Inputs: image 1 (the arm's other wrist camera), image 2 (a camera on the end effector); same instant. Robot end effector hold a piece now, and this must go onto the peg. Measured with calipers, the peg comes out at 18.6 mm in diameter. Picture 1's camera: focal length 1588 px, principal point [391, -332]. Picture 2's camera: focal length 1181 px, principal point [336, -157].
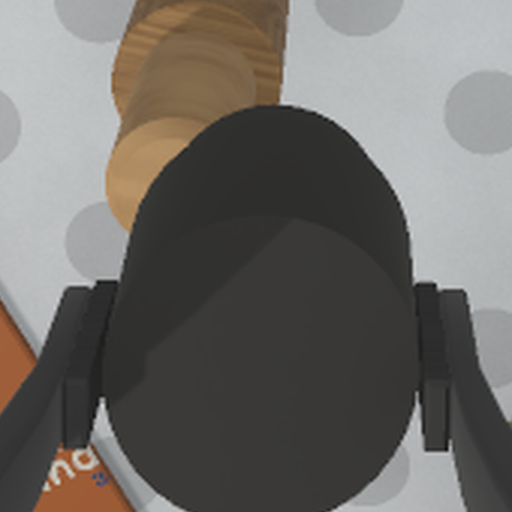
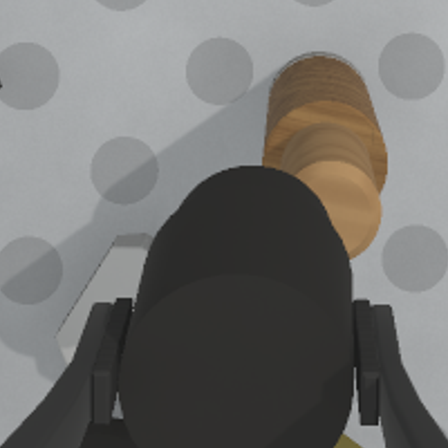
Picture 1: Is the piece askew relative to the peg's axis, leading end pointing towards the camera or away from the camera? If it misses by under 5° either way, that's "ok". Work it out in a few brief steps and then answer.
If it were straight, the piece would be seen about 27° from end-on
It's seen about 20° from end-on
Its tail end leans 27 - 20 = 7° towards the camera, so its leading end points away from the camera
Answer: away
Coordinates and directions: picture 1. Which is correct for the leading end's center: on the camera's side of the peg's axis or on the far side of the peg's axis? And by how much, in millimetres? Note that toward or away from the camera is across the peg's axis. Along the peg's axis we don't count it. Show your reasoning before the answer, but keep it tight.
Picture 1: leading end at [273, 213], peg at [173, 190]
Picture 2: leading end at [252, 244], peg at [330, 215]
Let g be the gap along the axis, d the offset away from picture 1's camera, and s the offset to the right in picture 1
s ≈ 13.3 mm
In picture 1 it looks 0.3 mm out along the axis: 0.45 g + 0.89 d - 0.06 s = 0.3
In picture 2 it looks 3.1 mm out along the axis: 0.29 g - 0.93 d - 0.24 s = 3.1
Solving: g = 9.8 mm, d = -3.7 mm
Answer: camera's side, 3.7 mm
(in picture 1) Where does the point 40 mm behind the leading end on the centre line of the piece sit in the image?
[262, 357]
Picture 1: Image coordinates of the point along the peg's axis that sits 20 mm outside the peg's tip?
[155, 268]
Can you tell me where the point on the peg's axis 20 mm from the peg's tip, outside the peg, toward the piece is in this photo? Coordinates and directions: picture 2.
[334, 253]
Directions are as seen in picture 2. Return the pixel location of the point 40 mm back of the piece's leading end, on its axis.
[237, 373]
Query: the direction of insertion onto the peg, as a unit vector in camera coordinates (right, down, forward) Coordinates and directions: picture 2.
[-0.04, 0.01, 1.00]
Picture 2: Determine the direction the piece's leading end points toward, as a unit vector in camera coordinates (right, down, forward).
[-0.02, -0.11, 0.99]
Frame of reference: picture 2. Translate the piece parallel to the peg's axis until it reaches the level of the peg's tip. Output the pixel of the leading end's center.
[254, 225]
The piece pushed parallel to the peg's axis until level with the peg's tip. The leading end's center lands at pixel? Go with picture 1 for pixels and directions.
[276, 177]
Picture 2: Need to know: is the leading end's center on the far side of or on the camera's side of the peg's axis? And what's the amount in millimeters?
far side, 1.7 mm
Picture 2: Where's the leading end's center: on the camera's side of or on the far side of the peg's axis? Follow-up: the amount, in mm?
far side, 1.7 mm
